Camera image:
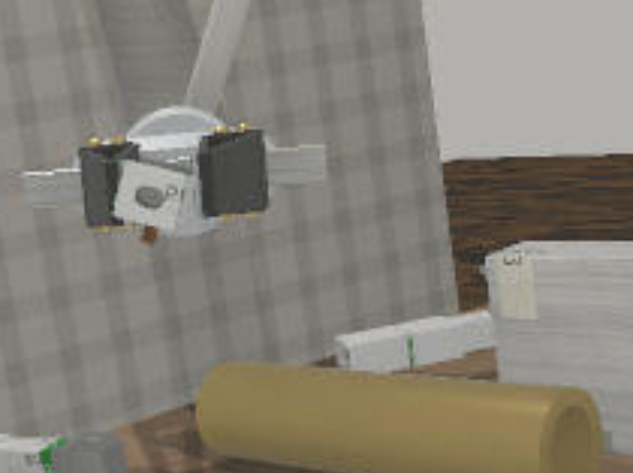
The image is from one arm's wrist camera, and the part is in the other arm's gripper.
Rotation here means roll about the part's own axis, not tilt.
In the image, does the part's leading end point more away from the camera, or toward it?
toward

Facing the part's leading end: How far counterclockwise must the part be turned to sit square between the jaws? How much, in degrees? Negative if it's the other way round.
20
